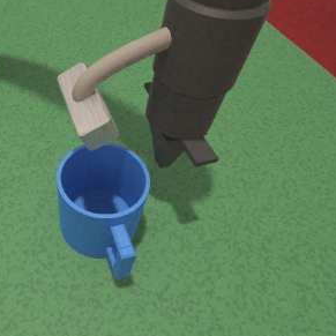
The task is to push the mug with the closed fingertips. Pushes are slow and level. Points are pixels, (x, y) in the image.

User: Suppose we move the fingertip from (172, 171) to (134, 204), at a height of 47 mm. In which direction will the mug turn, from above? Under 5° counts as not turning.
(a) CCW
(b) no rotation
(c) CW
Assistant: c
